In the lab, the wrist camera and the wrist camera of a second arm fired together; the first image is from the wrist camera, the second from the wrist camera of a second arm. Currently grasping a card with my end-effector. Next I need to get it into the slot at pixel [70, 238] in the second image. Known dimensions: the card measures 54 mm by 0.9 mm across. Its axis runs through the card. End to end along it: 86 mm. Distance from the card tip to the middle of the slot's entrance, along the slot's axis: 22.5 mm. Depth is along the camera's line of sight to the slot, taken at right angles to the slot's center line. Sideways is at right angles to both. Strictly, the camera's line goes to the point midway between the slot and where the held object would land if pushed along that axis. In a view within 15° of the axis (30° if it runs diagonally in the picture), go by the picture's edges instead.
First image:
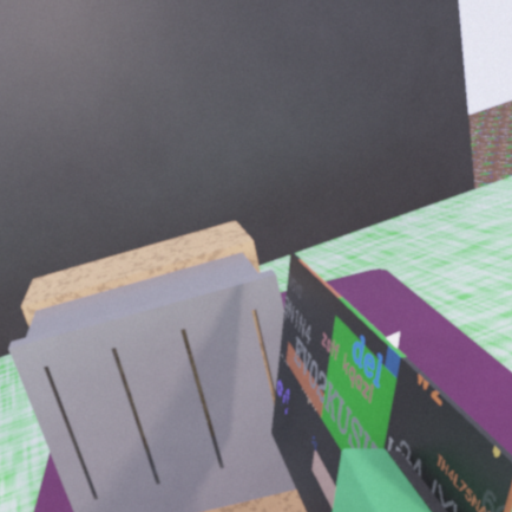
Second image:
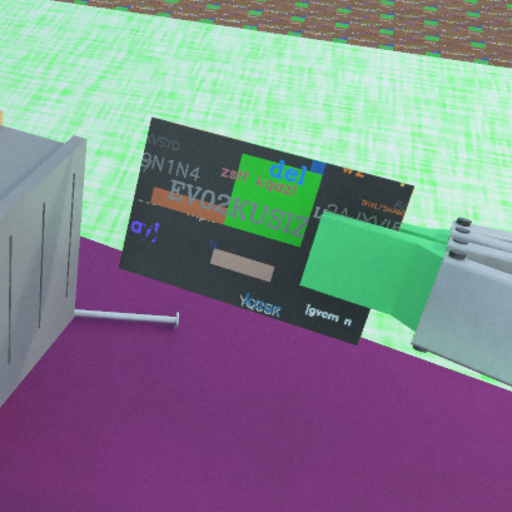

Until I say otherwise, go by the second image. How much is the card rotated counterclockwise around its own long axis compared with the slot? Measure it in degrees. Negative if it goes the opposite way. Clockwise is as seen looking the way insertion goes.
-17

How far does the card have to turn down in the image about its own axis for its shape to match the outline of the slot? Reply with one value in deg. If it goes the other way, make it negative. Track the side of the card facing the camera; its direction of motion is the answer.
17

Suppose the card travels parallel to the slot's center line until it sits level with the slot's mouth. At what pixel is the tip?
[76, 177]

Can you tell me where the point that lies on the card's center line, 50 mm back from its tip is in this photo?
[274, 236]

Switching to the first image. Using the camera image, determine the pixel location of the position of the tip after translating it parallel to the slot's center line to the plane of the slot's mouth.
[261, 315]

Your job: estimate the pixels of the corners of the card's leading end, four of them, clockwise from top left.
[289, 257], [293, 257], [274, 428], [271, 428]

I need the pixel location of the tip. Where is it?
[281, 347]

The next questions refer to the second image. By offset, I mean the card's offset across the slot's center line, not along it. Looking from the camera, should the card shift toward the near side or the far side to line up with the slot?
Far side

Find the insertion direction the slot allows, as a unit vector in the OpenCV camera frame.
[-0.89, -0.33, 0.32]

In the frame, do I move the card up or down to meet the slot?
down

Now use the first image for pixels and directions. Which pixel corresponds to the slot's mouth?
[271, 384]

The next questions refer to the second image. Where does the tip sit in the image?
[134, 195]
